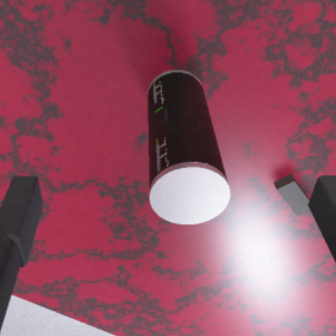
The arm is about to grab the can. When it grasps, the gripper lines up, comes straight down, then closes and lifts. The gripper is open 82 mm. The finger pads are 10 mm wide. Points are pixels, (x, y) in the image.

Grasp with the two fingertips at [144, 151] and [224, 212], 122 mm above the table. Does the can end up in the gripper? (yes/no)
yes
